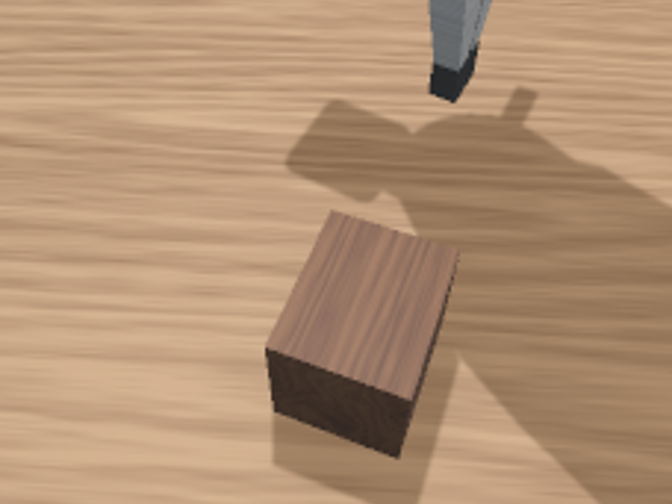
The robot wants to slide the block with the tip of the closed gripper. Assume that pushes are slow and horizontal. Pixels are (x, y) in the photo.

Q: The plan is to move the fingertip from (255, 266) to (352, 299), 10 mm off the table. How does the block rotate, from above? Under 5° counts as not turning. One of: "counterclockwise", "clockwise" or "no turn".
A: clockwise
